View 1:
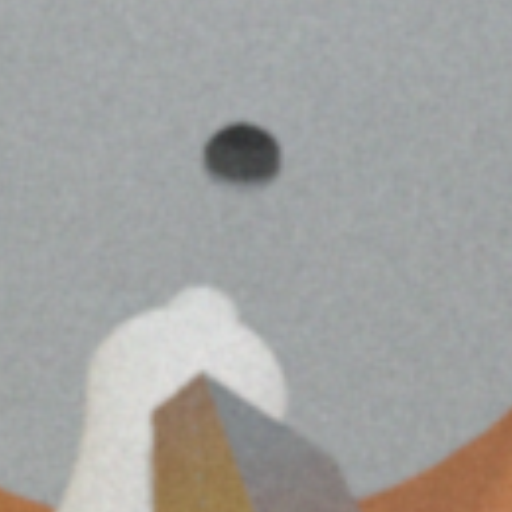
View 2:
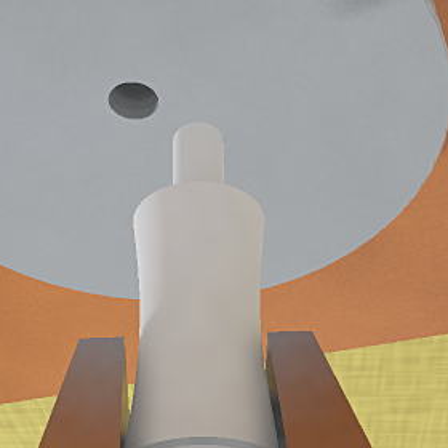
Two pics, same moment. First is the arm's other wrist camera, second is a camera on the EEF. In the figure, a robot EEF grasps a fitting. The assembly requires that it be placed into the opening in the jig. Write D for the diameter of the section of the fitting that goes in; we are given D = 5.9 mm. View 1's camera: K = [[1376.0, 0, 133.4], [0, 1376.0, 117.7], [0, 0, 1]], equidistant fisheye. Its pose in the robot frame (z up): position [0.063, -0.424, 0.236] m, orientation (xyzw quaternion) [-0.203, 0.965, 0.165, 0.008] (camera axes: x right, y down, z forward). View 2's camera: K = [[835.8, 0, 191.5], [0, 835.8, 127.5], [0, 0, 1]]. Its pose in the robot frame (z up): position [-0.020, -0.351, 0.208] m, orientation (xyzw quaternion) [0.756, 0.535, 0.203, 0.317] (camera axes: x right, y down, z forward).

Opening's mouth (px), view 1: (242, 160)
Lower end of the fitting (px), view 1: (201, 319)
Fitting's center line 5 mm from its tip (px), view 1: (195, 348)
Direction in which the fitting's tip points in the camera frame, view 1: [0.14, -0.31, 0.94]
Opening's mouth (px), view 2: (133, 101)
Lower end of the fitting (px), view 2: (197, 138)
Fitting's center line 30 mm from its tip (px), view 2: (200, 369)
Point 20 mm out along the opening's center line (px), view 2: (119, 216)
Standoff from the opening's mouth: 11.3 mm
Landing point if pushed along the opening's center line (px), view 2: (200, 77)
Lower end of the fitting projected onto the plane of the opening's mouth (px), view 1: (206, 261)
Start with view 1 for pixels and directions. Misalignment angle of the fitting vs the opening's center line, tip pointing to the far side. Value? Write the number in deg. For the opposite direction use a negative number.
0.0
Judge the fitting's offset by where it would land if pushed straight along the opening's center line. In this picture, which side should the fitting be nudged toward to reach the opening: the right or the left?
It should be nudged toward the right.
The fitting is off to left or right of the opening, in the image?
Left
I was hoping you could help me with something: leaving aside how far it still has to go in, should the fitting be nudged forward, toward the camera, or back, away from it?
forward
